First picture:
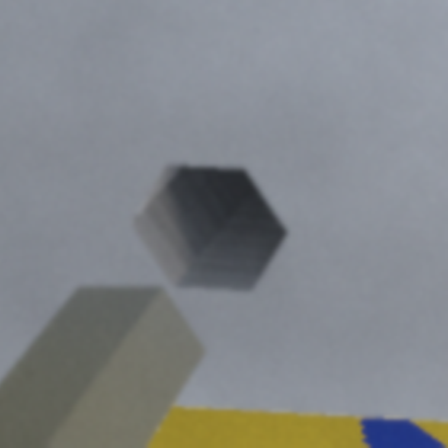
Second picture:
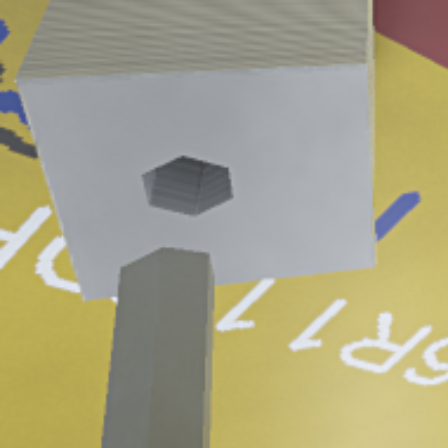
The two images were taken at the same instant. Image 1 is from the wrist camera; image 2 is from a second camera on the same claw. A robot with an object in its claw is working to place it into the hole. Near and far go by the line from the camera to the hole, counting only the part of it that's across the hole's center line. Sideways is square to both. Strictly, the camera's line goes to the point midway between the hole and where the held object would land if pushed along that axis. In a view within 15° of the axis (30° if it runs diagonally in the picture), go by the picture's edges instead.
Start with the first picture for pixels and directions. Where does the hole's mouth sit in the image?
[209, 228]

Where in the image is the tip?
[126, 346]

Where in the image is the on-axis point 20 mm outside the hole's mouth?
[33, 441]

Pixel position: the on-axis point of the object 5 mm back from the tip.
[90, 396]

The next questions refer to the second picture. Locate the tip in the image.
[169, 268]

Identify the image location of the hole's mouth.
[188, 186]

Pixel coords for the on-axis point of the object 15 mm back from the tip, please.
[160, 401]

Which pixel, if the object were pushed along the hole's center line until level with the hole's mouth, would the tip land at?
[185, 190]

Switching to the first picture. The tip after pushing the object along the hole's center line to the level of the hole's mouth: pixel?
[217, 234]

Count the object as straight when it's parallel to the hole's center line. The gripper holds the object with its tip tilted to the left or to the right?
The tip is tilted to the left.

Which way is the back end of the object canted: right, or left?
It's canted right.

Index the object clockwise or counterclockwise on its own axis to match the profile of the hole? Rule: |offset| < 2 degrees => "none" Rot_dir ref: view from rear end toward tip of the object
none

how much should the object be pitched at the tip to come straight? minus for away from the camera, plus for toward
+7.1°

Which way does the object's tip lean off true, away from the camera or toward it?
Away
